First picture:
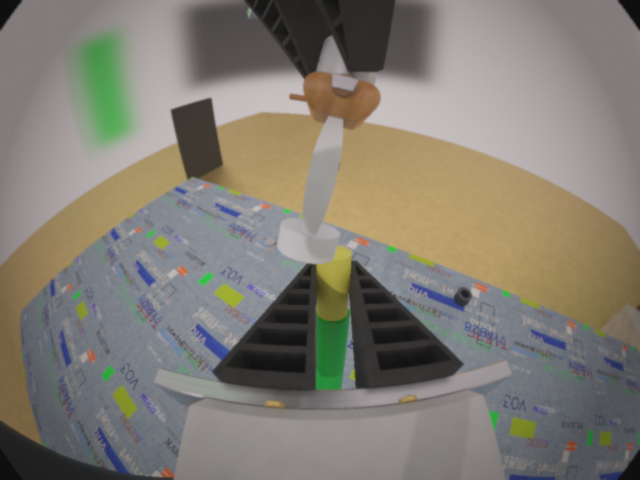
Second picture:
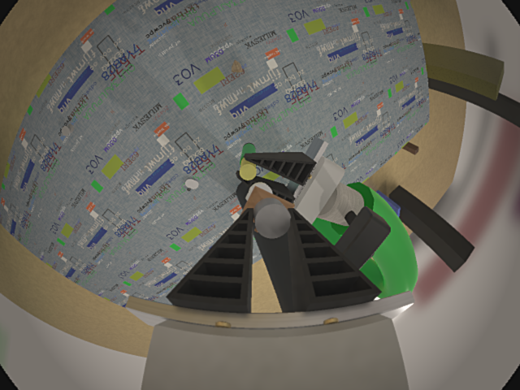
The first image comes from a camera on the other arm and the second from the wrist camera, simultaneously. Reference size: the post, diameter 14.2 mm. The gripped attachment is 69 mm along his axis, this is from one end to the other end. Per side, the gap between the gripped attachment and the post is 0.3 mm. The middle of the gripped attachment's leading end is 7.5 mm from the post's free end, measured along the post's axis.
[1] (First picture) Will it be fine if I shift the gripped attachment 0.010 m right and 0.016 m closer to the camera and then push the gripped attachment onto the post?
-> No. That move goes the wrong way. Swing the gripped attachment's rear end 12° left and 3° closer to the camera, pivoting on its leading end. Move the gripped attachment 0.010 m right and 0.016 m farther from the camera. Then slide it straight on.
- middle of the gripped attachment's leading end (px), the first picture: (305, 251)
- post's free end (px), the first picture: (334, 252)
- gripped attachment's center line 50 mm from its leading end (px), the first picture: (340, 99)
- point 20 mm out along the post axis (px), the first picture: (335, 203)
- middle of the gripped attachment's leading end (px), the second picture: (259, 193)
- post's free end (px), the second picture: (248, 172)
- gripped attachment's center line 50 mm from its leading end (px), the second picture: (268, 210)
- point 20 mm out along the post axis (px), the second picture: (247, 180)
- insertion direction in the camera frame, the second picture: [-0.05, -0.41, 0.91]
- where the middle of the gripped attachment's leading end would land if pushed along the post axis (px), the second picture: (259, 190)
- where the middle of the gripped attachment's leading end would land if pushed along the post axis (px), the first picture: (306, 270)
